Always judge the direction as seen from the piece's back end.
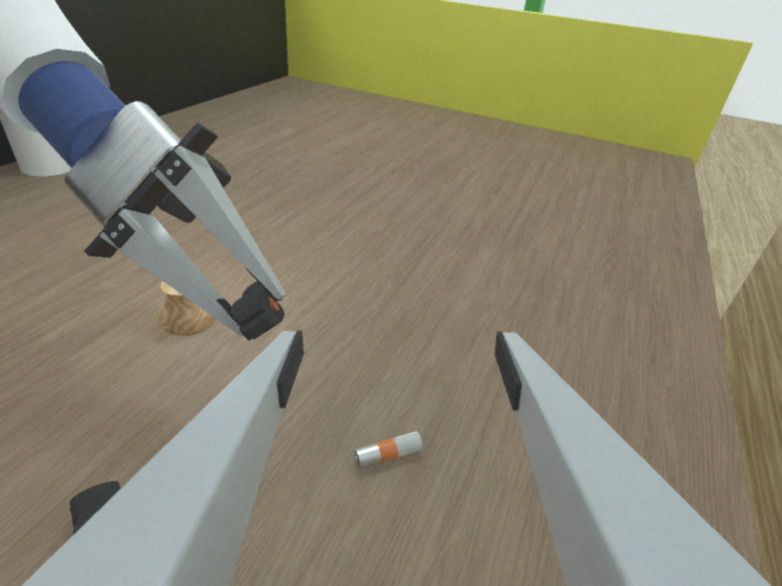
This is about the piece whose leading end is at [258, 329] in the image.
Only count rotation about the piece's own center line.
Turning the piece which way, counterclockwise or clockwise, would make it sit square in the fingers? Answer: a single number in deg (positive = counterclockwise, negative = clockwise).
-13
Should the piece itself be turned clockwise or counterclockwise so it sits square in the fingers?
Clockwise
